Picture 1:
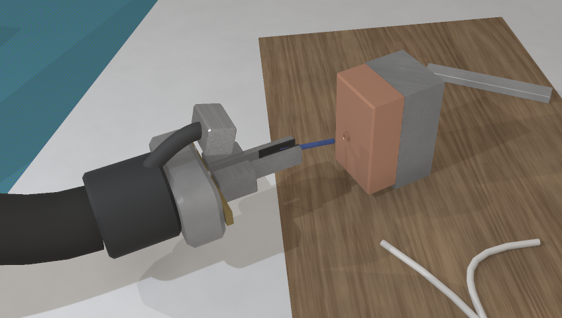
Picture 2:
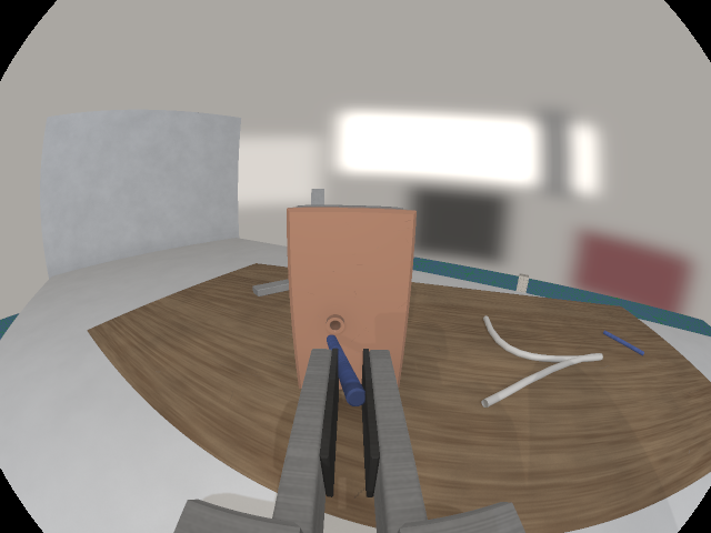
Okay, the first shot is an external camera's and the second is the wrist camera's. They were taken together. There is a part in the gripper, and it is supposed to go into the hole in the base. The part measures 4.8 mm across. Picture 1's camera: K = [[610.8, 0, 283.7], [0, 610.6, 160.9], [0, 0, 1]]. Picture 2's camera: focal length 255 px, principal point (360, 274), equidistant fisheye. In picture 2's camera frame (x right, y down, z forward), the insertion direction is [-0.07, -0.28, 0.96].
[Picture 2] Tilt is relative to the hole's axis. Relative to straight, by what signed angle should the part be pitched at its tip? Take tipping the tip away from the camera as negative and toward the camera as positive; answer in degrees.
+18°
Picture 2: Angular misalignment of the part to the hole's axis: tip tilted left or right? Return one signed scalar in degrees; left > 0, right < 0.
6
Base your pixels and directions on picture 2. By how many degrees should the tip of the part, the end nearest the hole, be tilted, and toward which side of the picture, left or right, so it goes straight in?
6° to the right
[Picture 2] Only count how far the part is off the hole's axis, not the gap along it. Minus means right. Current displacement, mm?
1 mm
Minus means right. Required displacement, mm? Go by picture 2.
-1 mm
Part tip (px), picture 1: (333, 140)
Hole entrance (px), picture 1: (344, 136)
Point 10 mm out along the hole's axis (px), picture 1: (335, 140)
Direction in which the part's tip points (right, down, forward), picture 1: [0.79, -0.16, 0.59]
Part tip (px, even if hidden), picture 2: (331, 339)
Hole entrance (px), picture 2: (335, 325)
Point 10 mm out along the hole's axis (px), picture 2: (334, 335)
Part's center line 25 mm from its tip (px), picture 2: (337, 354)
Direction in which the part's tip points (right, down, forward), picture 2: [-0.20, 0.03, 0.98]
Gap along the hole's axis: 10 mm
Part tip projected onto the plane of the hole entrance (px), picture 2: (332, 328)
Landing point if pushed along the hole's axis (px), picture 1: (343, 137)
